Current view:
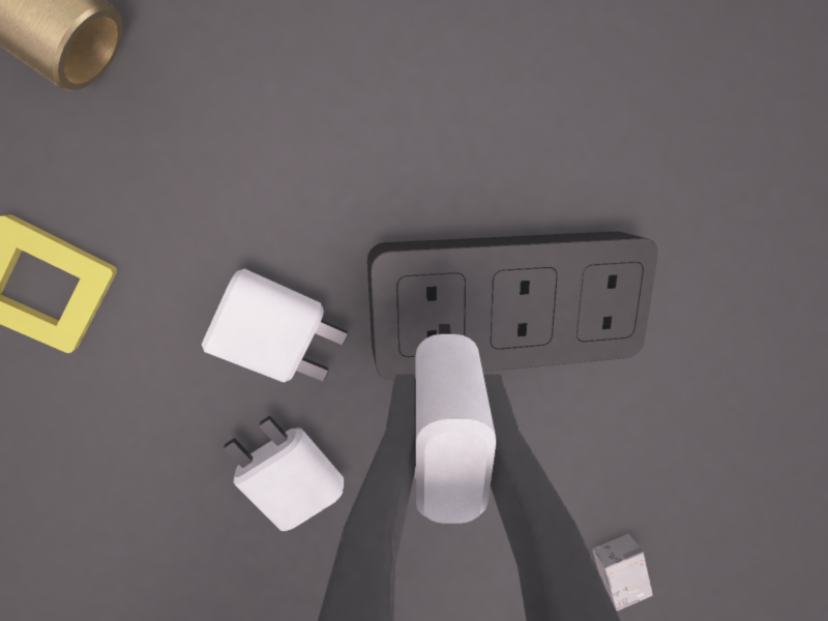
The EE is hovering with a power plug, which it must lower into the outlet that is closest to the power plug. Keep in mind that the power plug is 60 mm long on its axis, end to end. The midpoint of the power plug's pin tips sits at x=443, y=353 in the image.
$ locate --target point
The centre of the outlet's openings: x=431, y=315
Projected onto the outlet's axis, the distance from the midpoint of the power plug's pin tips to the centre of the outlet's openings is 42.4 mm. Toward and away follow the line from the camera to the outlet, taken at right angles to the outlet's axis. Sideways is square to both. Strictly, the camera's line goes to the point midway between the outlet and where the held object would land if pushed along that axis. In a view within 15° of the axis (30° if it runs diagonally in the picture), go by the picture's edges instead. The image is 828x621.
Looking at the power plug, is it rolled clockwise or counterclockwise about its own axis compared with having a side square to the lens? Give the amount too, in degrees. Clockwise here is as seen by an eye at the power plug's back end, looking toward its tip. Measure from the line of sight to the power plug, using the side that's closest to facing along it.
clockwise, 6 degrees
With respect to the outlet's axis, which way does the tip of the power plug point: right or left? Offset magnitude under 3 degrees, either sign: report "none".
right
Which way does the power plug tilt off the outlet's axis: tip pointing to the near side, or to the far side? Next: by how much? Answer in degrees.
near side, 7 degrees
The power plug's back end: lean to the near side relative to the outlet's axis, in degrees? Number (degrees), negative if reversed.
-7
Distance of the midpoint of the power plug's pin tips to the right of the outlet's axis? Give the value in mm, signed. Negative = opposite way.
-4.0
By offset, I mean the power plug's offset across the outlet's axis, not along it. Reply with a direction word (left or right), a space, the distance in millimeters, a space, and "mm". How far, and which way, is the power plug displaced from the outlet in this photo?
left 4.0 mm
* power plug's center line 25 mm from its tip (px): x=446, y=396
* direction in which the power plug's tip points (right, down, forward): [0.00, -0.52, 0.85]
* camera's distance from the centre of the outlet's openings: 21.8 cm
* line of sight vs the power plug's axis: 37 degrees
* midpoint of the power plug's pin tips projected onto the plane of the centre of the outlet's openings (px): x=423, y=317
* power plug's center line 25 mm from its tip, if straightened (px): x=459, y=382
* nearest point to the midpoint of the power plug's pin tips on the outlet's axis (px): x=453, y=350
